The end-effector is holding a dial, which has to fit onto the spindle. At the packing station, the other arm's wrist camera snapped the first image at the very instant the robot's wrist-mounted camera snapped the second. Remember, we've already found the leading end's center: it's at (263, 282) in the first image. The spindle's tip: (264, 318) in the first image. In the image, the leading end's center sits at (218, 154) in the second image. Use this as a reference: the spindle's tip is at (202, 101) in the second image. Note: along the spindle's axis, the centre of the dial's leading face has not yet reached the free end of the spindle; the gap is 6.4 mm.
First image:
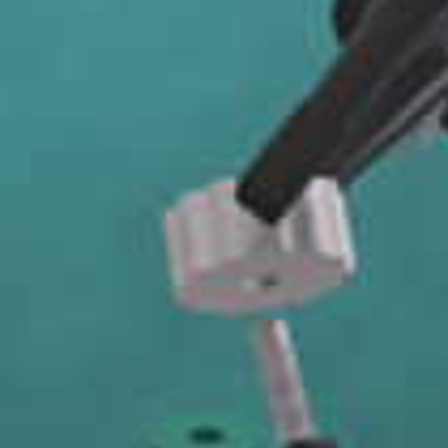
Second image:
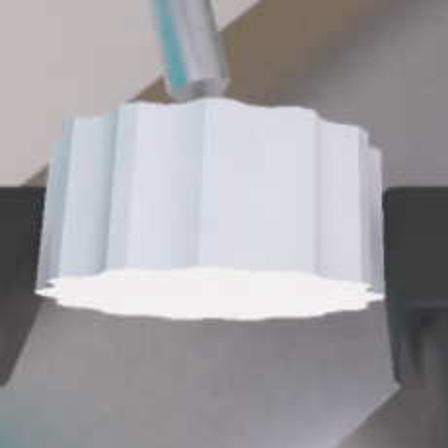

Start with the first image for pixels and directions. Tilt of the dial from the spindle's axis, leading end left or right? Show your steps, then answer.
Leading end at (263, 282)
10 mm back along its center line: (255, 232)
If it were straight, that would be at (249, 231)
The difference has a component of 5.7 px right
At about 5.35 px/mm, that's 5.7 / 5.35 = 1.1 mm
Its tail end leans asin(1.1 / 10) = 6° that way, so its leading end points left
=> left
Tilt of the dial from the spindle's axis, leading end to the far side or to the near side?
near side
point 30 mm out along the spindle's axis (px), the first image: (220, 163)
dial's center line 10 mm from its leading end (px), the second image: (215, 249)
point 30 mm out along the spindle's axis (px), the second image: (268, 381)
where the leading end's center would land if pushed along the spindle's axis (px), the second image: (205, 96)
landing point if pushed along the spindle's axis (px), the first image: (272, 315)
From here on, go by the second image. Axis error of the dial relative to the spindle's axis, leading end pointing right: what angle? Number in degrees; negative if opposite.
+15
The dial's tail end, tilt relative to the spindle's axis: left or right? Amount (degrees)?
left, 15°
